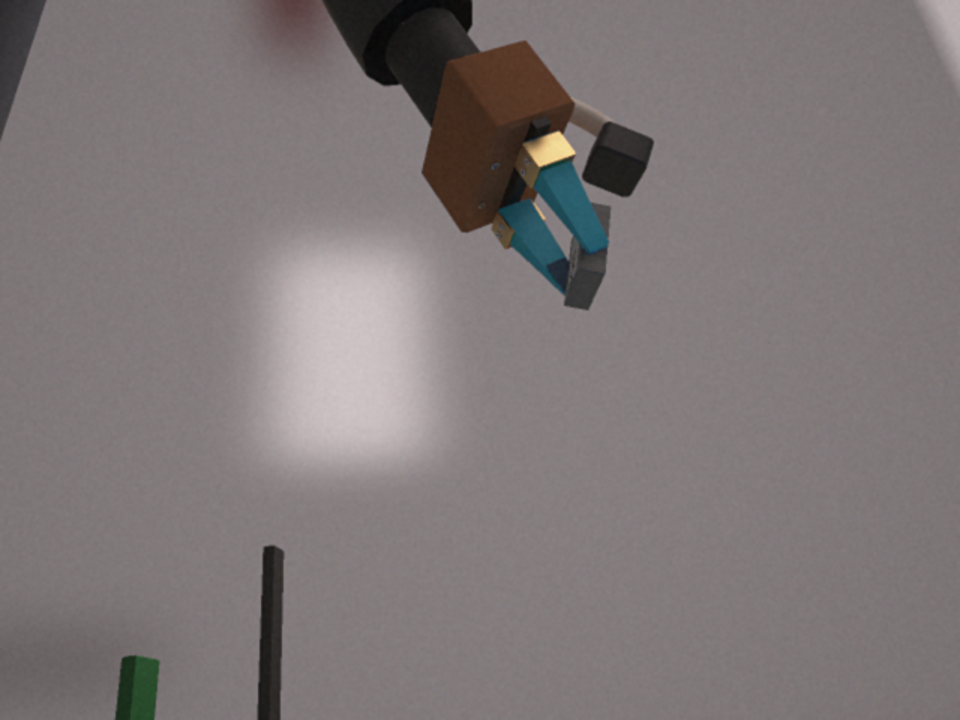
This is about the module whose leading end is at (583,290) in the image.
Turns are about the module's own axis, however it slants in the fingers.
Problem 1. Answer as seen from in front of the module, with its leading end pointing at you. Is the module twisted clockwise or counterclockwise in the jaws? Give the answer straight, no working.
Counterclockwise

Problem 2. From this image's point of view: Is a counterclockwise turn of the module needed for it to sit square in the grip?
No
